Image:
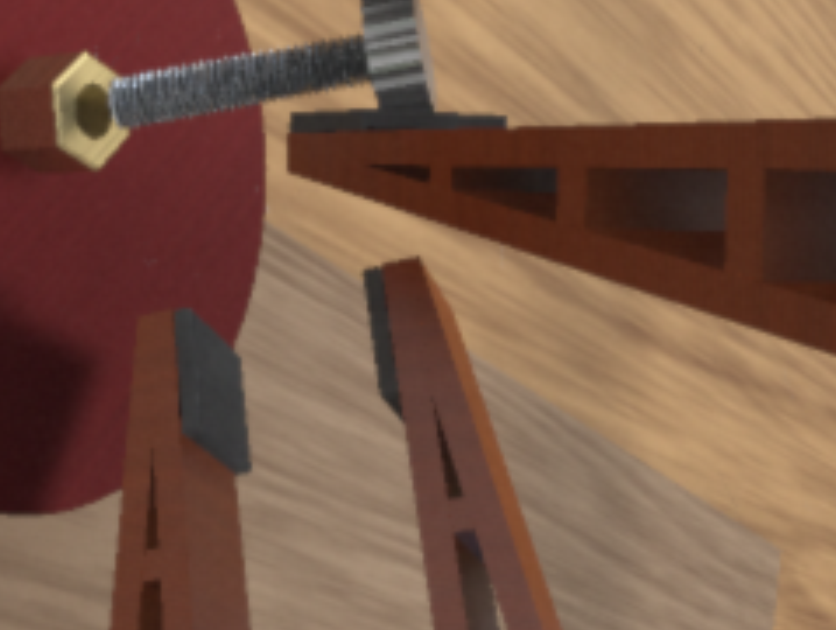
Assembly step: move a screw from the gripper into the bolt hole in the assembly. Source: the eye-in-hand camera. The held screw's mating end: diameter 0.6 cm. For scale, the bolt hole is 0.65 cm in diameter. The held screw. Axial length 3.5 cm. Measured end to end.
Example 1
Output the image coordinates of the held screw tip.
(116, 104)
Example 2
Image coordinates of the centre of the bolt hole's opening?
(93, 111)
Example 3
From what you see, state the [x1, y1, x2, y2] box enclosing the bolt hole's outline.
[74, 83, 112, 139]
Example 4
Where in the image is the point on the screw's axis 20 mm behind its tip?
(289, 72)
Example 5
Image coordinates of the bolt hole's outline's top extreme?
(91, 82)
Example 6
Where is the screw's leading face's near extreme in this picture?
(109, 103)
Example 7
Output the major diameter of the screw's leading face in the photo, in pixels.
51
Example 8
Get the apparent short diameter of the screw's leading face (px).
14
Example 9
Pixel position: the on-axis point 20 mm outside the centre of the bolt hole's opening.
(233, 100)
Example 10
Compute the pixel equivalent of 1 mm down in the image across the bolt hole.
8.8
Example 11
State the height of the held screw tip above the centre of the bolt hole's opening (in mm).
3.5
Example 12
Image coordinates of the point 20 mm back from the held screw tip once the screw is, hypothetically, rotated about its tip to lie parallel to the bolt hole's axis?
(259, 93)
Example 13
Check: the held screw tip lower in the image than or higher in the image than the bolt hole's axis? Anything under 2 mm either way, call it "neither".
neither
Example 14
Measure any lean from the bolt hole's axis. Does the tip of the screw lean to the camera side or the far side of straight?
It leans to the camera side, by 25°.
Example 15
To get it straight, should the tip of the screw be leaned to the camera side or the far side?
Lean it 25° to the far side.
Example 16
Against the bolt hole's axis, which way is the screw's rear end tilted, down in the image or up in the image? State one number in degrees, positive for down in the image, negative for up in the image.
-6
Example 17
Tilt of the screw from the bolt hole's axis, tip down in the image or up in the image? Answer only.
Down
